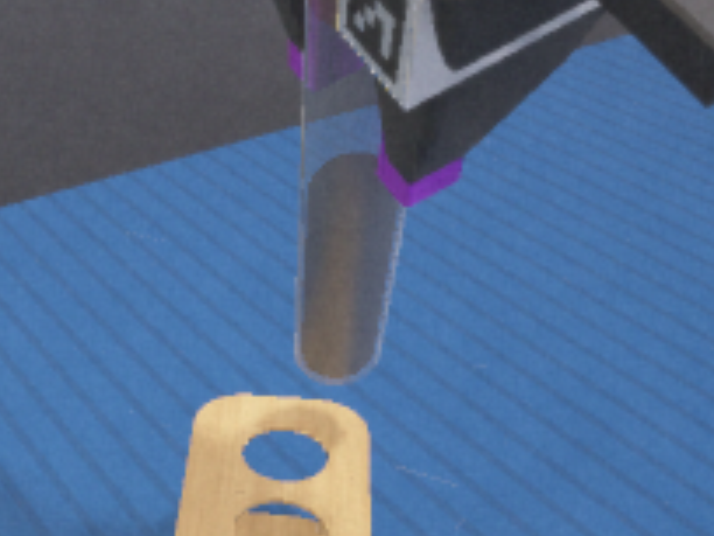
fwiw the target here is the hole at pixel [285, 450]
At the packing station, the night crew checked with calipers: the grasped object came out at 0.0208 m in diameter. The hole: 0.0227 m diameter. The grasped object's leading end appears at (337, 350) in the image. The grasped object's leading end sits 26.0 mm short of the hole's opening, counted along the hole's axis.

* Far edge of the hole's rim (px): (290, 424)
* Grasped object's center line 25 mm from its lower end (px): (343, 286)
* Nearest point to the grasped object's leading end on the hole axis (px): (298, 365)
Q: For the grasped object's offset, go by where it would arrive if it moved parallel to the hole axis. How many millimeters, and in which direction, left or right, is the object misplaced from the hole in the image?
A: 9 mm, right
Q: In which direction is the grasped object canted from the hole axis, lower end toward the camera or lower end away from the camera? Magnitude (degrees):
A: Away, 24°
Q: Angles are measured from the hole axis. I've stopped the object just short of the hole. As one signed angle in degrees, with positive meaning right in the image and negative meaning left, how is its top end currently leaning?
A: -3°
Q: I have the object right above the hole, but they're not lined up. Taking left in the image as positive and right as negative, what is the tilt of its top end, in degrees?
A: 3°
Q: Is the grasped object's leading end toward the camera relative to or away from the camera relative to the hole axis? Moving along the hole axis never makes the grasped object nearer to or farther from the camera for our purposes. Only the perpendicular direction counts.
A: Away
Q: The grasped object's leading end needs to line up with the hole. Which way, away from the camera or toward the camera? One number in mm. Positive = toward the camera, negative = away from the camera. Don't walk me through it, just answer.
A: 8
